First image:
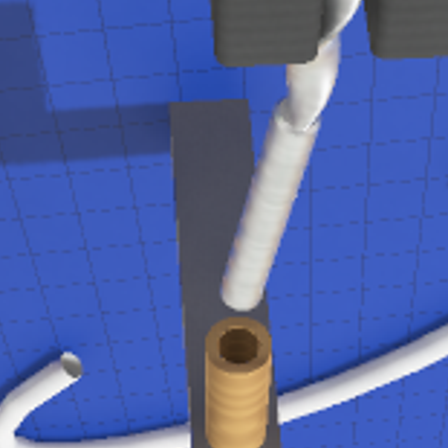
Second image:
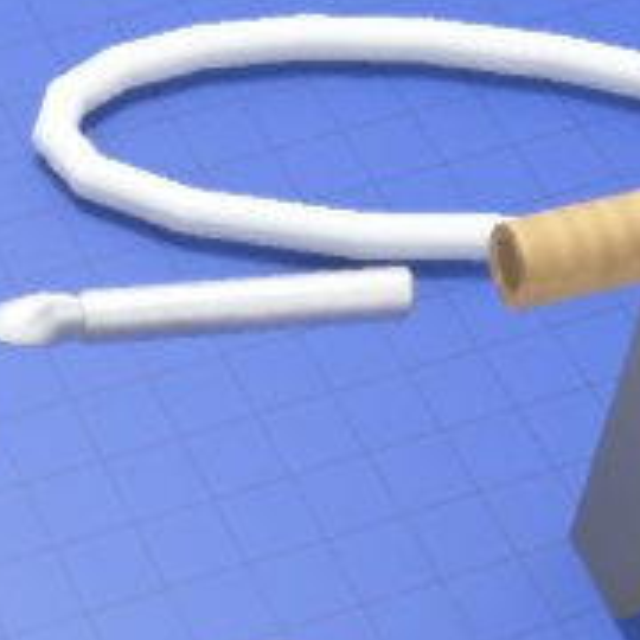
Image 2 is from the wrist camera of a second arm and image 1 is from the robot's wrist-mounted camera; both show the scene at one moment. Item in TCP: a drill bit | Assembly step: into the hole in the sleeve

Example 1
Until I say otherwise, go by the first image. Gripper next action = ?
Swing the drill bit's back end 10 deg left, pivoting on its leading end. Move the drill bit 1 mm toward the camera. Then slide it straight in.
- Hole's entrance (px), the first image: [238, 345]
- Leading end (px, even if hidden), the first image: [239, 294]
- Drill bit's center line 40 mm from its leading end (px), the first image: [318, 49]
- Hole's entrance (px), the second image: [507, 266]
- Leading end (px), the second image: [409, 293]
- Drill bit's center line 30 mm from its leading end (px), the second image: [94, 317]
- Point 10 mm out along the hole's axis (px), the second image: [409, 289]
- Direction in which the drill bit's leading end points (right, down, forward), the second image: [0.99, -0.09, 0.10]
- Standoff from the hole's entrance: 10 mm
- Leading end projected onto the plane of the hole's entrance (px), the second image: [506, 271]
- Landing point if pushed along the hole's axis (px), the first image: [238, 341]

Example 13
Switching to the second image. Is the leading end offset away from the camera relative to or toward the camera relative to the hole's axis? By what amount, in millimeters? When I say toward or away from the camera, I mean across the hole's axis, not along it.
0 mm

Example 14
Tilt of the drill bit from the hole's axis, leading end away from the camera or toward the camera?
Toward

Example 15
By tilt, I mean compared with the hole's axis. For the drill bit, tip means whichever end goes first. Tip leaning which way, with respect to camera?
Toward the camera.

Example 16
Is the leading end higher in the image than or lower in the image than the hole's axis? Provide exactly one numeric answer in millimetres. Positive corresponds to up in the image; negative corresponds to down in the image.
0
